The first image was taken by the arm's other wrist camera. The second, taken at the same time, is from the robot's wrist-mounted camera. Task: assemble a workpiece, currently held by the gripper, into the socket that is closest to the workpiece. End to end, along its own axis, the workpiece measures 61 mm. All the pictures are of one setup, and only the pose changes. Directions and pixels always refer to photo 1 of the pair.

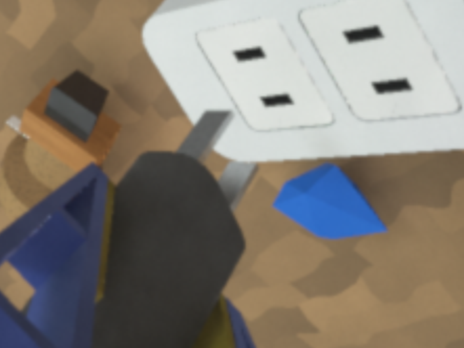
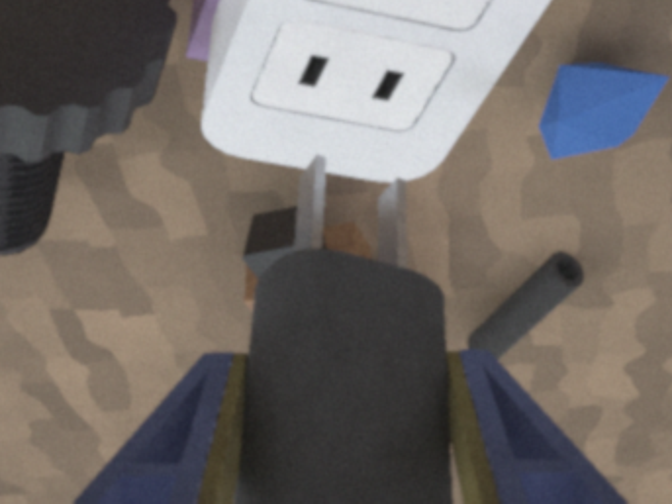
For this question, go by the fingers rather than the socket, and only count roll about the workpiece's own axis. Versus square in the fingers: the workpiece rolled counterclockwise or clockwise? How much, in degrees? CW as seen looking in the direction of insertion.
clockwise, 24.4°
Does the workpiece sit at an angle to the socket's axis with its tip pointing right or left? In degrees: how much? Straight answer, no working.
right, 1.9°
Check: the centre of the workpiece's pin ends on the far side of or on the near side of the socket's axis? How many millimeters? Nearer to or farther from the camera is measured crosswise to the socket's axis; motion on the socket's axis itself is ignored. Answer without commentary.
near side, 3 mm
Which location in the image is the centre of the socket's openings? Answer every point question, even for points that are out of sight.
[263, 77]
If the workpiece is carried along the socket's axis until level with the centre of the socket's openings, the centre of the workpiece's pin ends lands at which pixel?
[271, 72]

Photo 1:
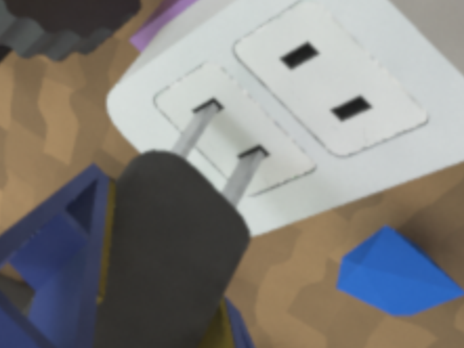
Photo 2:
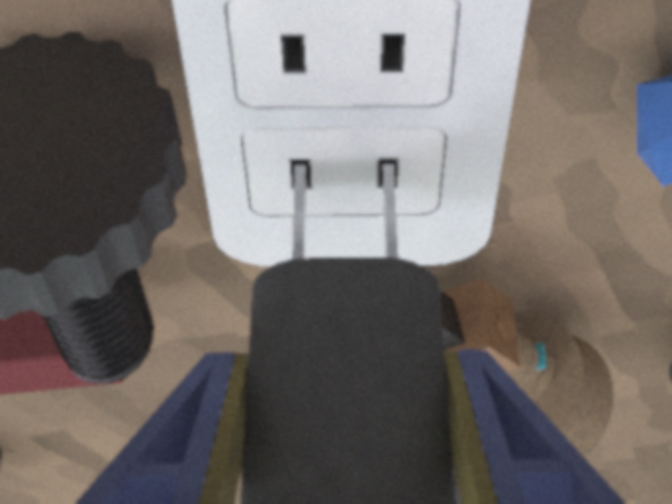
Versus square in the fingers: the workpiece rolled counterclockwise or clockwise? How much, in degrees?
0.0°
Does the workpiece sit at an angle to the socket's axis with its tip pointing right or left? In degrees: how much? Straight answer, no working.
0.0°
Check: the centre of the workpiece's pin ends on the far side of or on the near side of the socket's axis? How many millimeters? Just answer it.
0 mm
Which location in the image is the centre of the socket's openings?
[230, 132]
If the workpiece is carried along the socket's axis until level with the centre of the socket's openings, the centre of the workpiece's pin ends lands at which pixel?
[230, 132]
